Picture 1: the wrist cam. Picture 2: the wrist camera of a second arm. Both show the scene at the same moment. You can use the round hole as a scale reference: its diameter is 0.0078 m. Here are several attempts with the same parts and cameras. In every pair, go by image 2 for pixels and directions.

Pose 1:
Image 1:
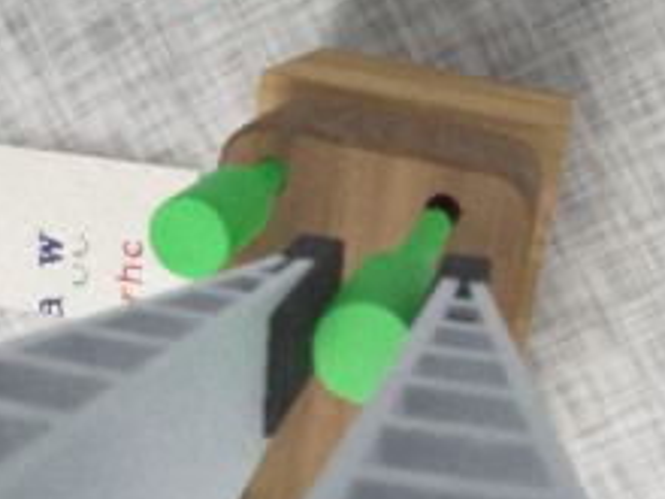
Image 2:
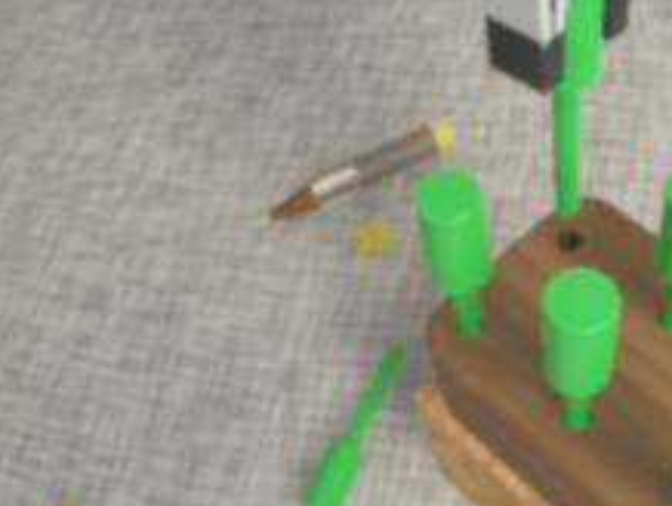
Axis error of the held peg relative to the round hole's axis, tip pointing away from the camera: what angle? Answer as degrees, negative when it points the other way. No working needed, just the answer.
0
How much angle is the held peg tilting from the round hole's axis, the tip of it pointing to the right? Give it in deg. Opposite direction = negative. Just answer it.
1

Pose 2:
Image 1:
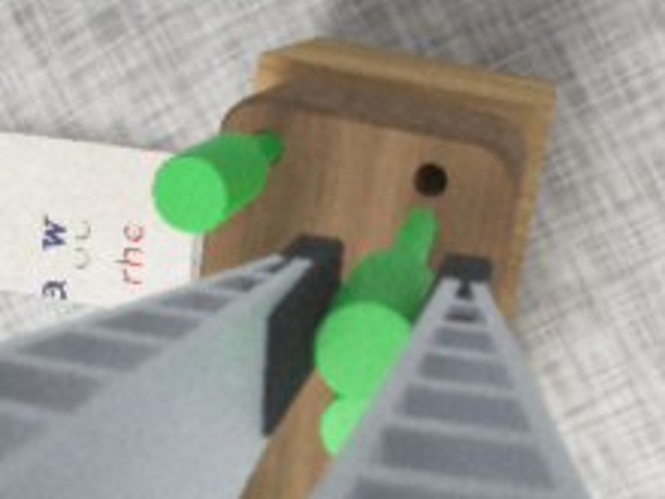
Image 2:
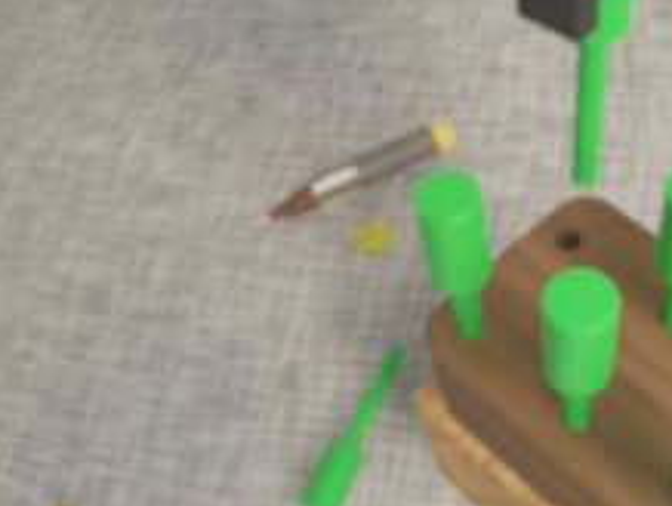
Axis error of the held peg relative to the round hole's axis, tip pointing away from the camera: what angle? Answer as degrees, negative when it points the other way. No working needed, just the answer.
-2
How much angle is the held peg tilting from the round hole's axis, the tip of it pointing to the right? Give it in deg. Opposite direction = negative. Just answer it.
-1
